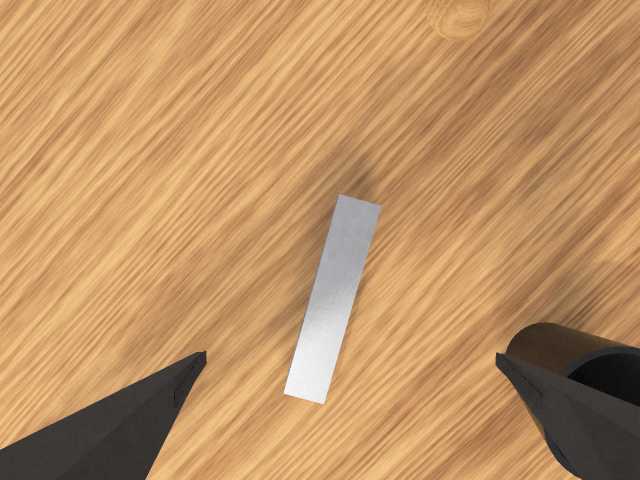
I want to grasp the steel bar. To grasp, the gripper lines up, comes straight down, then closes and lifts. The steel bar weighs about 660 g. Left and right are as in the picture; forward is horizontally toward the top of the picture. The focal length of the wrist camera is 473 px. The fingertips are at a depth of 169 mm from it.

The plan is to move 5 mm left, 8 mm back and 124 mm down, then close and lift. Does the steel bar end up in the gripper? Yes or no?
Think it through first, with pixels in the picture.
Open fingertips: (248, 298) and (414, 298)
Their height above the table: 16 mm
Way in: clear.
The fingers overlap it by 11 mm from their tips.
Width at the pads: 27 mm
Once gripped, the pads press on it about 15° from head-on.
Weight: about 660 g
Center of mass: (331, 296), 1 mm horizontally from the middle of where it's gripped
The pads can hold that.
Answer: Yes

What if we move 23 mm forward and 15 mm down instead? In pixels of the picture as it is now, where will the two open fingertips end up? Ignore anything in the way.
(214, 285) and (483, 286)
